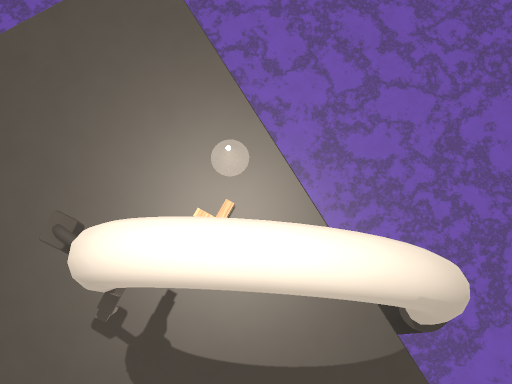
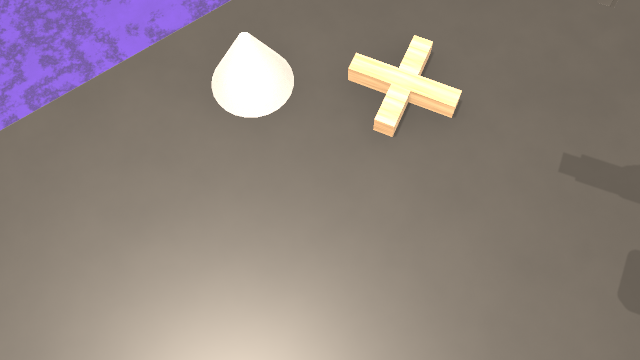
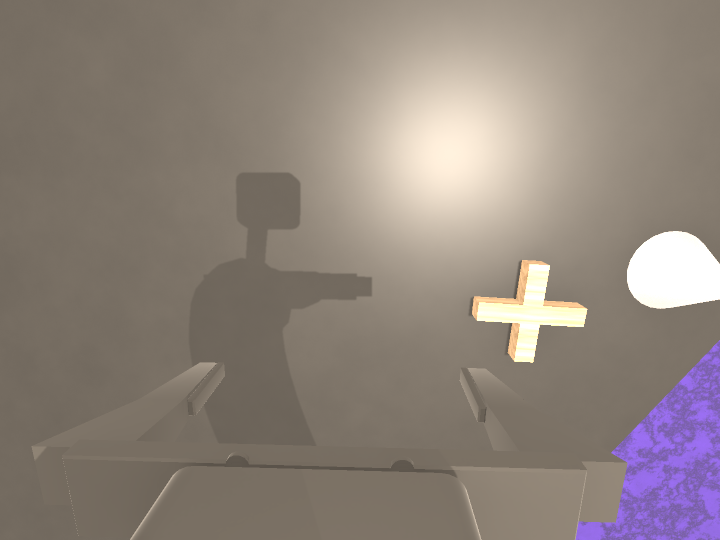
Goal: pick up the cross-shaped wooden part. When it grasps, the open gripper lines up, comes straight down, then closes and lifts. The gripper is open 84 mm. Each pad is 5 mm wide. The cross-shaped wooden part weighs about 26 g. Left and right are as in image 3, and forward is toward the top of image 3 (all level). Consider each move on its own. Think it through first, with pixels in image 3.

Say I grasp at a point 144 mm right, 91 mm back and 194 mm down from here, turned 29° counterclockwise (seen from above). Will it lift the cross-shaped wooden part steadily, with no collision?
Open fingertips: (478, 380) and (567, 339)
Their height above the table: 11 mm
Way in: clear.
The fingers overlap it by 6 mm from their tips.
They meet a corner or a slope.
That's too steep for friction to hold.
Answer: No

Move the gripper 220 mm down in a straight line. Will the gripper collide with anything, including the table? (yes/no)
Path of the gripper's tip: (341, 371) to (360, 252)
Height above the table: 205 mm to -15 mm
After 205 mm, a finger hits the table at (410, 254).
Answer: yes

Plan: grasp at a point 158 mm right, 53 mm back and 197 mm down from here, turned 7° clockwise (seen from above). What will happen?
Open fingertips: (493, 312) and (589, 325)
Their height above the table: 8 mm
Way in: a finger hits the cross-shaped wooden part at (493, 318).
Answer: A finger hits the cross-shaped wooden part on the way in.
